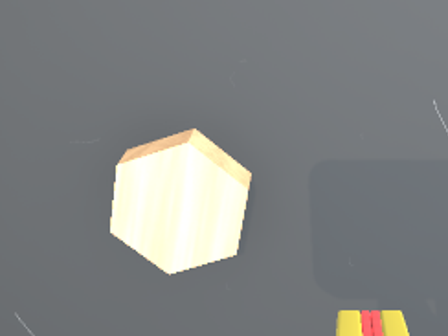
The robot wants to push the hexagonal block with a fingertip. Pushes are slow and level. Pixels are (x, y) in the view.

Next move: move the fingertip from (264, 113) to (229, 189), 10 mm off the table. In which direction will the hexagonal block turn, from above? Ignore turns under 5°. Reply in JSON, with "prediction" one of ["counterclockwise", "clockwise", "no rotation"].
{"prediction": "clockwise"}

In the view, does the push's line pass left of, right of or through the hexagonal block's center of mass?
Right of it
